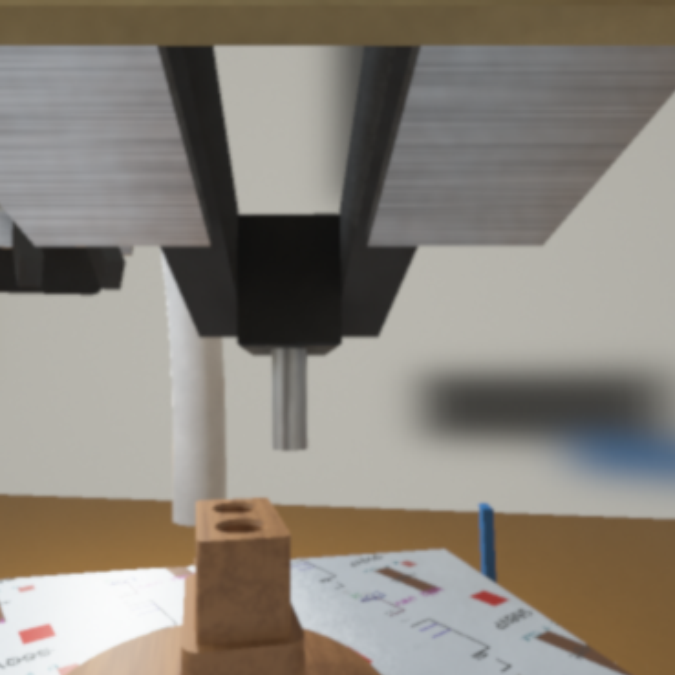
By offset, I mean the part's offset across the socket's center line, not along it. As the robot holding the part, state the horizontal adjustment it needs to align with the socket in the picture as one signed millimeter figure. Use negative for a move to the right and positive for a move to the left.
+8.2 mm

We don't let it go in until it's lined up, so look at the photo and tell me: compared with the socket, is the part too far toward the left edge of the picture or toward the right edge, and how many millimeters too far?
Toward the right edge, 8.2 mm

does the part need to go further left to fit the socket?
yes

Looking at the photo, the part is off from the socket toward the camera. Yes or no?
Yes

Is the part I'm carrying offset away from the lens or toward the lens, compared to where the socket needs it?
It's offset toward the lens.
